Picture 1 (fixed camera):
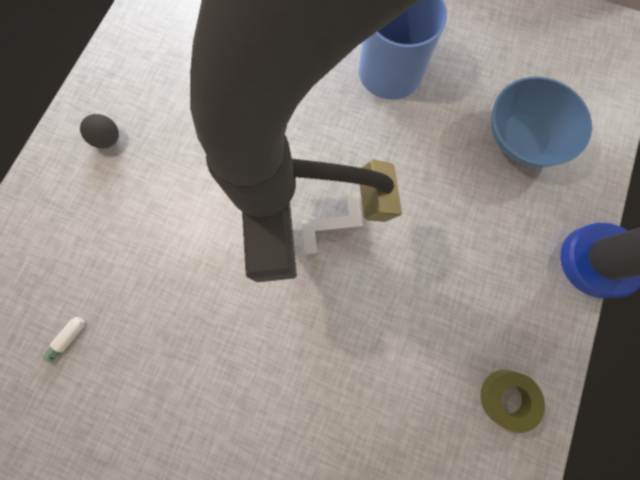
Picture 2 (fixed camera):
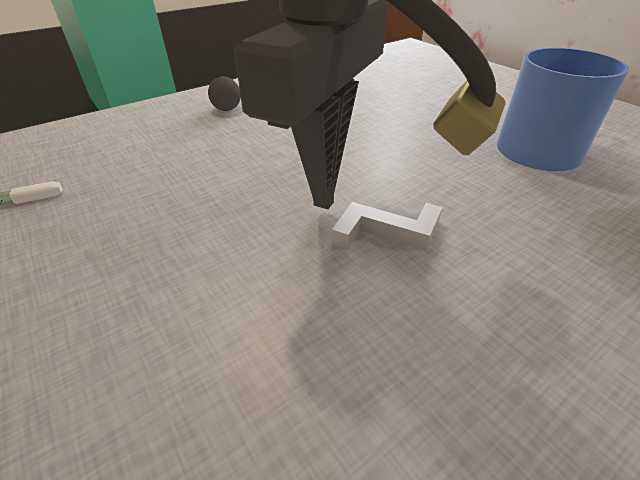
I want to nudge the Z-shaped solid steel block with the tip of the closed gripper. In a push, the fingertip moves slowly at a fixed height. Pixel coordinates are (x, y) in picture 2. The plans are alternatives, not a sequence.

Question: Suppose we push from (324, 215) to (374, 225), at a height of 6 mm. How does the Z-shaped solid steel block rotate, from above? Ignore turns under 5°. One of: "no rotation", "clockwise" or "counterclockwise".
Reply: no rotation

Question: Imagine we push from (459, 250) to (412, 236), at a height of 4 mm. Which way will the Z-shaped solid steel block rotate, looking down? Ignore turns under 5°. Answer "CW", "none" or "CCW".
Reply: none

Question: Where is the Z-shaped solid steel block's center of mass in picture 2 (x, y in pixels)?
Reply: (387, 225)

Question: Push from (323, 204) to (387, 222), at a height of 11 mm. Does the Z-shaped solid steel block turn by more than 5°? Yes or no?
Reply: No

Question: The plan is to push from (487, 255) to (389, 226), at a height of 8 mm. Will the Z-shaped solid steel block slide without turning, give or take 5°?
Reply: Yes

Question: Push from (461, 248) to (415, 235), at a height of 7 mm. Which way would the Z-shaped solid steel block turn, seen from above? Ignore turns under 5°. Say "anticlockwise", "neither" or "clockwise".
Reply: neither
